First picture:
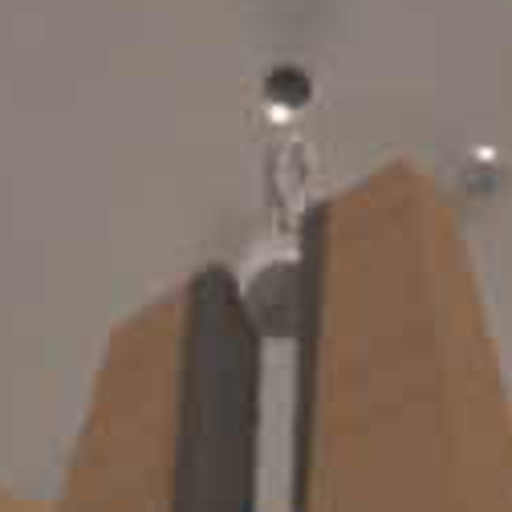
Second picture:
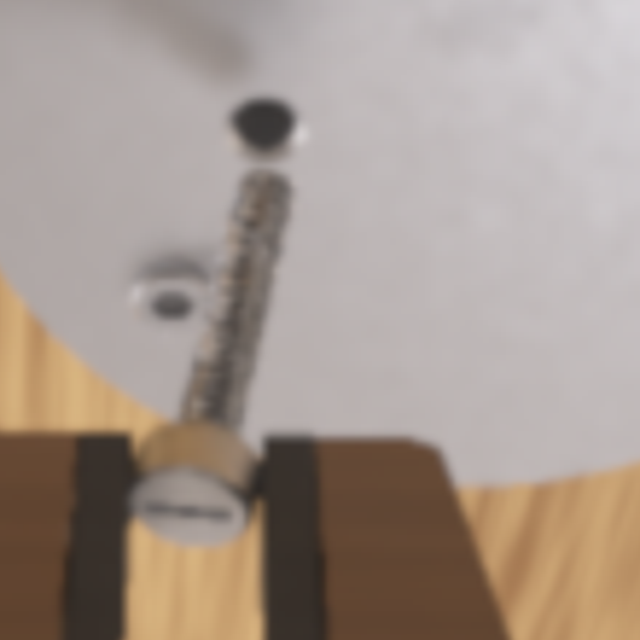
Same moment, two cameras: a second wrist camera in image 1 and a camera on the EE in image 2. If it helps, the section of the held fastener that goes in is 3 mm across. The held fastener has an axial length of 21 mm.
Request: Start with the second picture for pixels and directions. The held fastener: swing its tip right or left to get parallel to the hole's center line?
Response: Left
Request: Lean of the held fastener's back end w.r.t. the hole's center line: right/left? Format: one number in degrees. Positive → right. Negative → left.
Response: -10
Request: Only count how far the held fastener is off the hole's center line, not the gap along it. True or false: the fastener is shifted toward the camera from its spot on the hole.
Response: True
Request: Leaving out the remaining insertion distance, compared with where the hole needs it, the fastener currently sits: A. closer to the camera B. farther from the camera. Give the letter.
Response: A
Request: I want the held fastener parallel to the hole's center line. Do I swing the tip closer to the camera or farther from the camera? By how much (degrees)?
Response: 5° farther
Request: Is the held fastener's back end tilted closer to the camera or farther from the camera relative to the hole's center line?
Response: Farther
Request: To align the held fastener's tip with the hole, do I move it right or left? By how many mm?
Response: 0.1 mm left
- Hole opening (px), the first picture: (287, 93)
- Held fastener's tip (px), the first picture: (289, 155)
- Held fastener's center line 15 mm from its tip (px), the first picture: (289, 258)
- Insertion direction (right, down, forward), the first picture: [0.06, -0.50, 0.87]
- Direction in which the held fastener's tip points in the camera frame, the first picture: [-0.02, -0.34, 0.94]
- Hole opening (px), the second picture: (264, 130)
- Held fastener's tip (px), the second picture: (267, 187)
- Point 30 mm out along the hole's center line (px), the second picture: (271, 569)
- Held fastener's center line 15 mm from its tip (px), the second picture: (211, 416)
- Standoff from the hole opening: 6.0 mm
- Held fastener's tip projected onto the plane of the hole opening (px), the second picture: (265, 113)
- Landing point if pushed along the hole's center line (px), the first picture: (297, 104)
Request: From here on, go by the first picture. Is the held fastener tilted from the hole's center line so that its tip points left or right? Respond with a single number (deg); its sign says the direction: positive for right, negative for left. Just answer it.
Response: -3
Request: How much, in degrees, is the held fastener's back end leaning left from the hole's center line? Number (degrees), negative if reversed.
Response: -3
